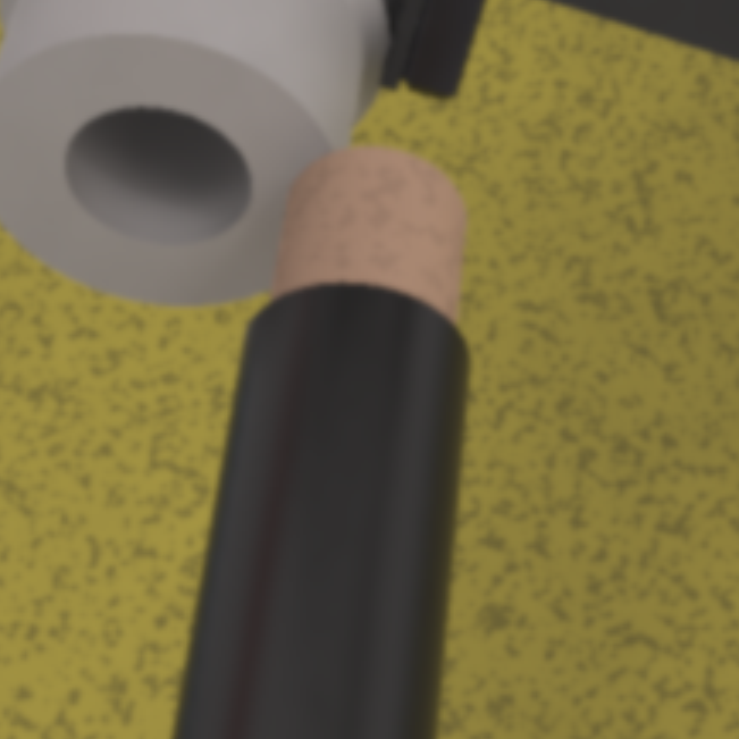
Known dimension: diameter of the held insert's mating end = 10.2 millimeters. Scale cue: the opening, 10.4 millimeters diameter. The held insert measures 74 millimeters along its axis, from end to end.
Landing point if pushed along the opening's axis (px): (378, 201)
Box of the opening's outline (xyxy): [64, 106, 251, 245]
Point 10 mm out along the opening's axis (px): (128, 299)
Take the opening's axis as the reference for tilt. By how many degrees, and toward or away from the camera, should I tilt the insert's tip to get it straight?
4 degrees, away from the camera.
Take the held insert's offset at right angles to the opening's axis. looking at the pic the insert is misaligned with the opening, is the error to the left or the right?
to the right
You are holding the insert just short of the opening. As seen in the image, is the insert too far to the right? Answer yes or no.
Yes
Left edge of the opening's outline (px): (64, 158)
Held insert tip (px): (378, 207)
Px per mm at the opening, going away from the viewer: 13.0
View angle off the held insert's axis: 46°
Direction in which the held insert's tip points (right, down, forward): [-0.04, -0.75, 0.66]
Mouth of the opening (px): (159, 177)
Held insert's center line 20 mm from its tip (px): (340, 482)
